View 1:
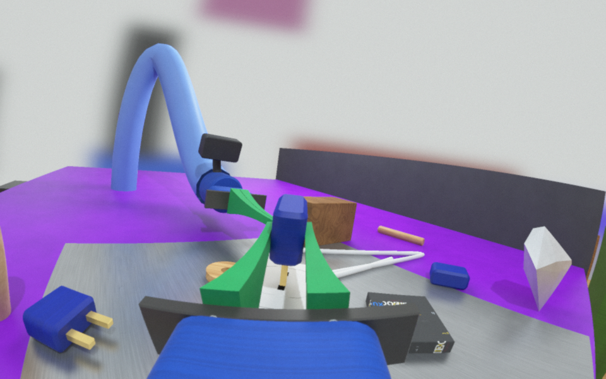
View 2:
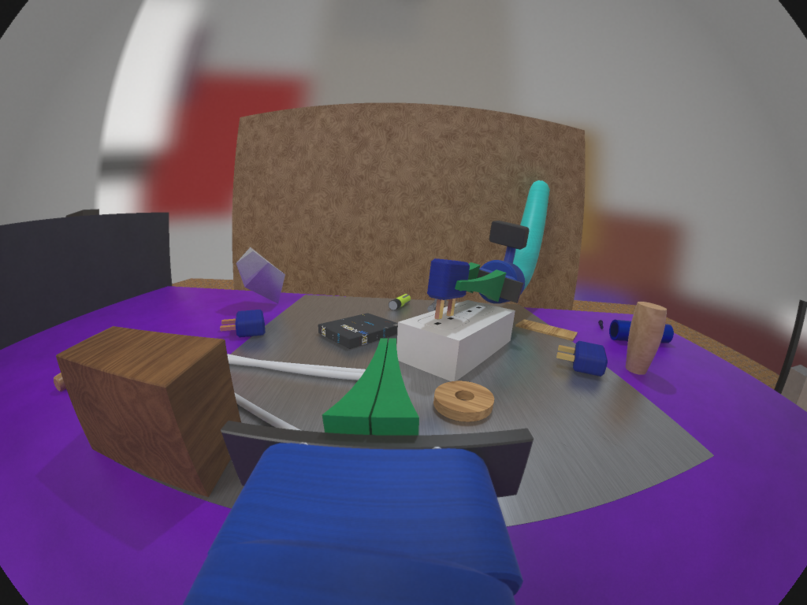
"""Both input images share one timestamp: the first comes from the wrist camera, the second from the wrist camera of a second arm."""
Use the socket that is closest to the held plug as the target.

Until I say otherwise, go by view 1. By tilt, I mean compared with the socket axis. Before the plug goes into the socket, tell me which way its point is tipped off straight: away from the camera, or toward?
Away
